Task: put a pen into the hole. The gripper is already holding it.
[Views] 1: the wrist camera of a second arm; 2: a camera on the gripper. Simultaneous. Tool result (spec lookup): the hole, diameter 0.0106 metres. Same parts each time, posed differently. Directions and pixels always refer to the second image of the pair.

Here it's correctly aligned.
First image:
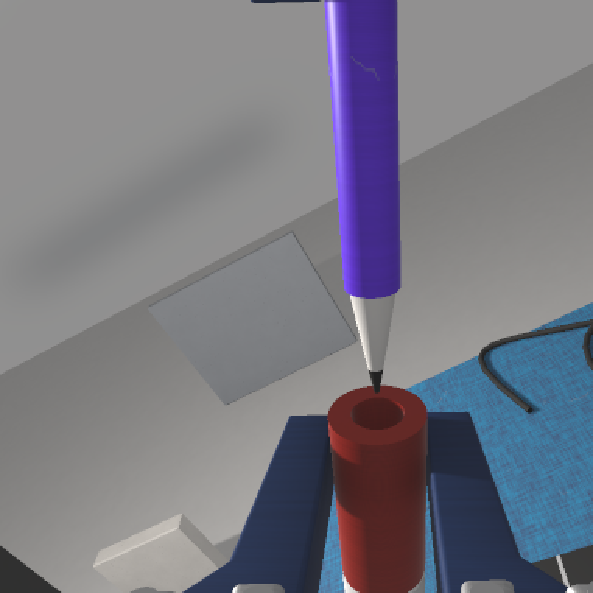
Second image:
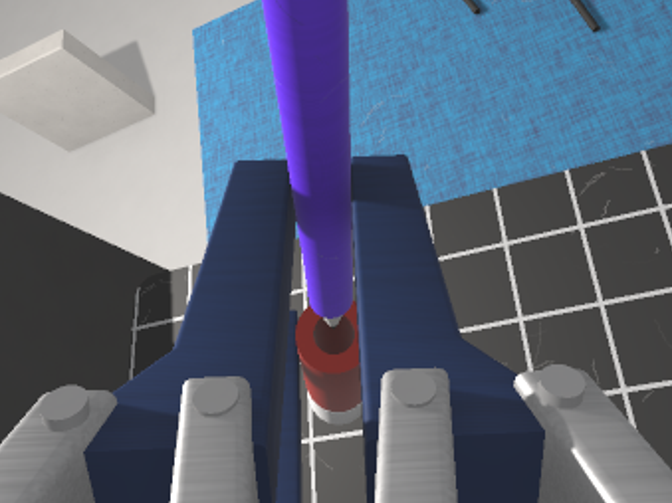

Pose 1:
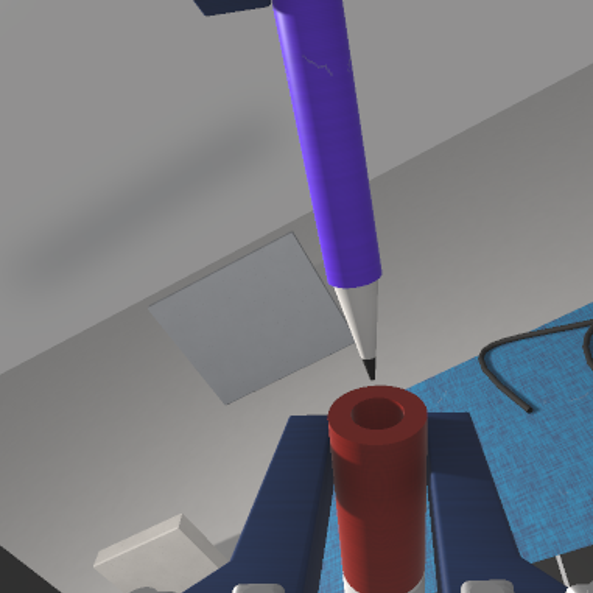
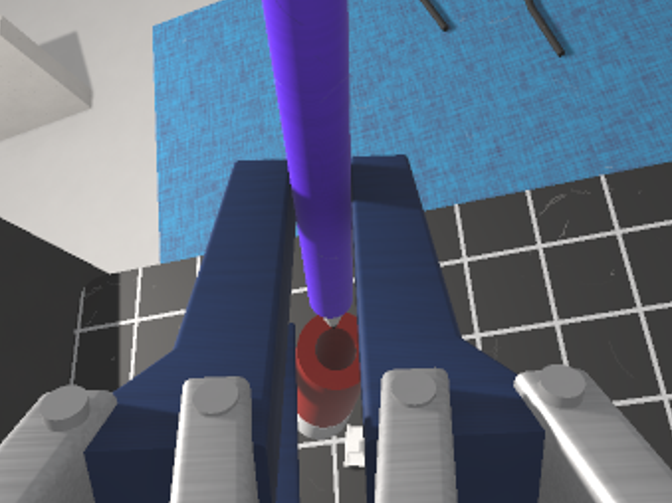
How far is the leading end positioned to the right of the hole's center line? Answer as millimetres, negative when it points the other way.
-2.0

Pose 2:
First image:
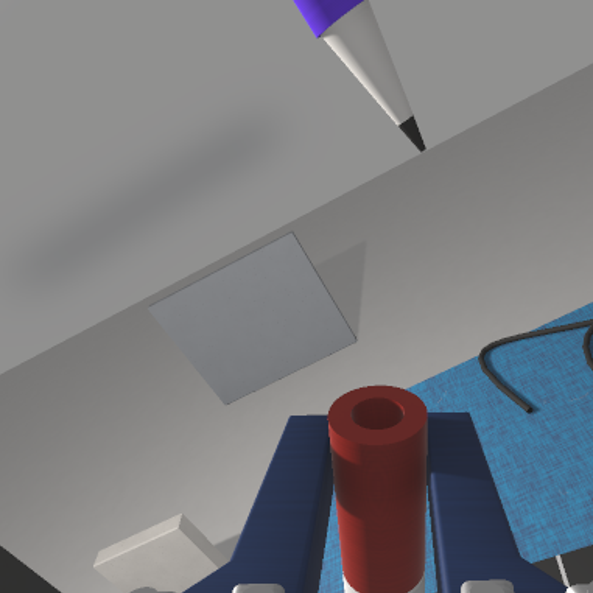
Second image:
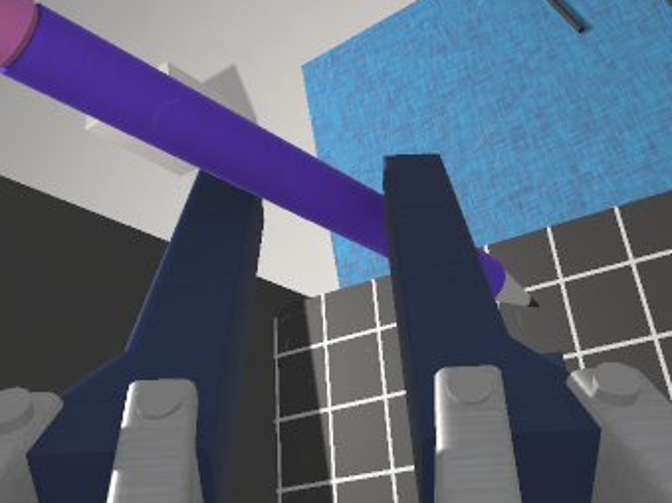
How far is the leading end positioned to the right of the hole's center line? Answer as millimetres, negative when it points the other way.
+8.5

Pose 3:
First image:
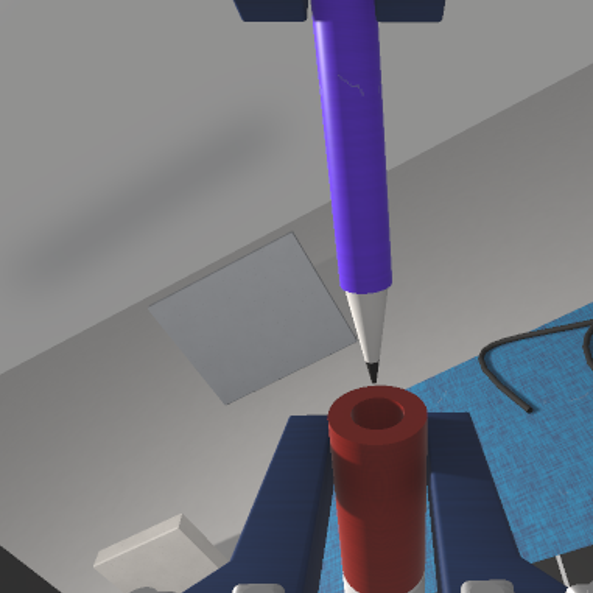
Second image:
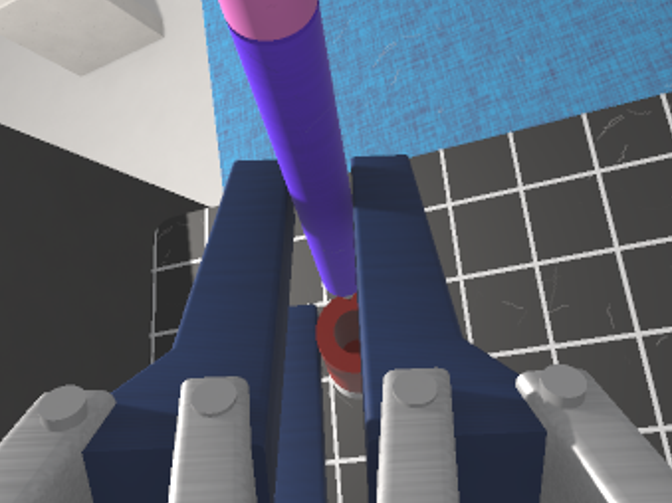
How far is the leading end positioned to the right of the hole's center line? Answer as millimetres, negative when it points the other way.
-1.4

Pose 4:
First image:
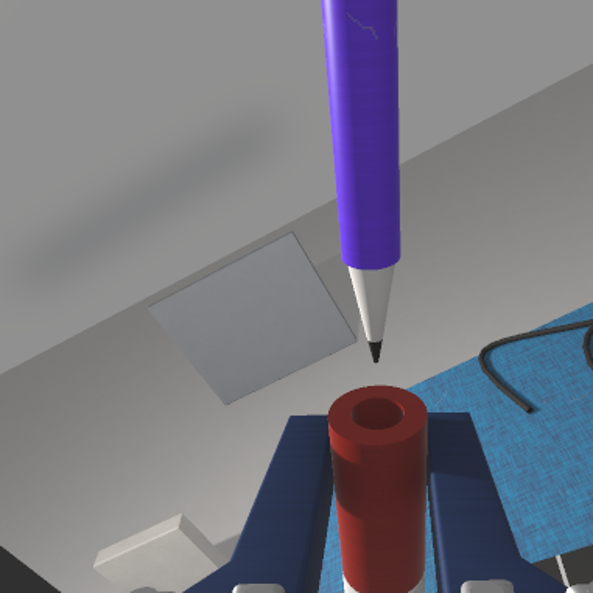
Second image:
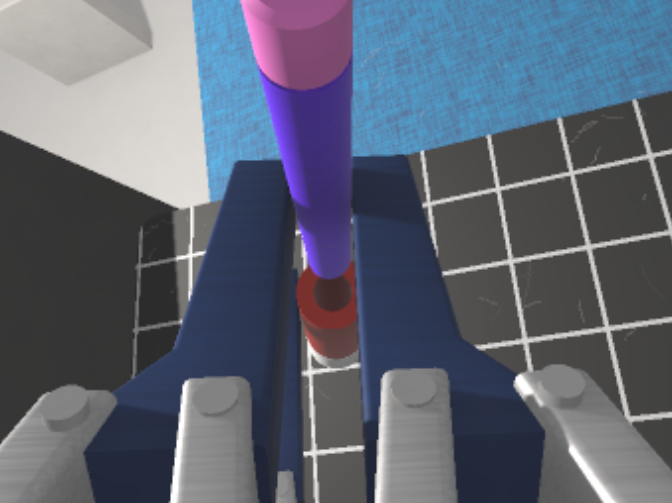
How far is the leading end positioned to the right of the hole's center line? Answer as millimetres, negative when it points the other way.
-0.1

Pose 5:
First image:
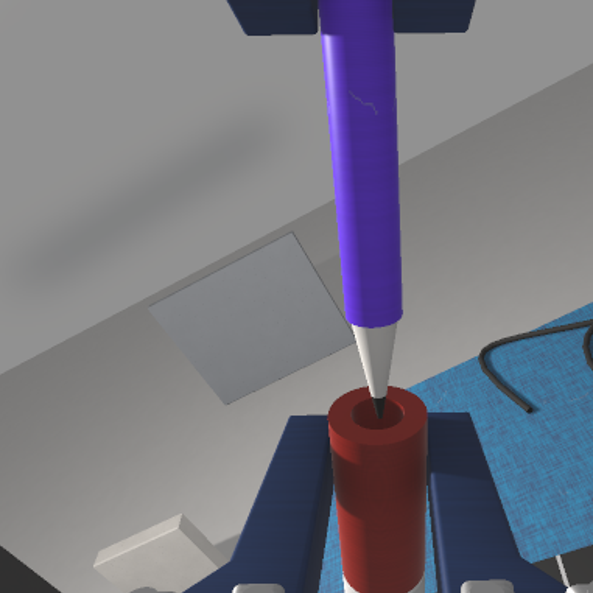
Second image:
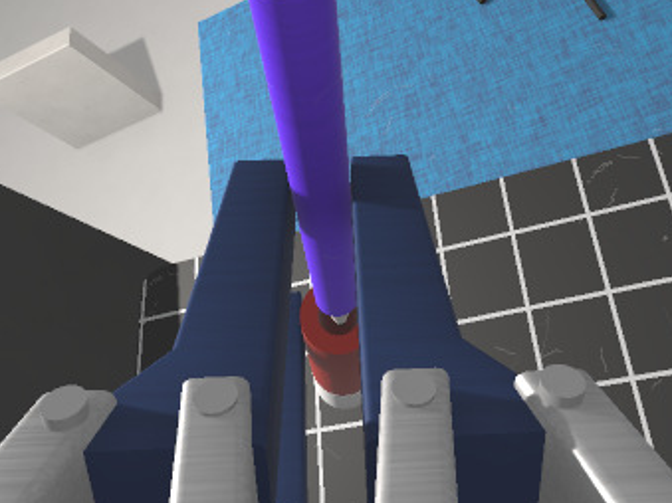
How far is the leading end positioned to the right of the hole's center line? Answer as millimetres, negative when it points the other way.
+0.4
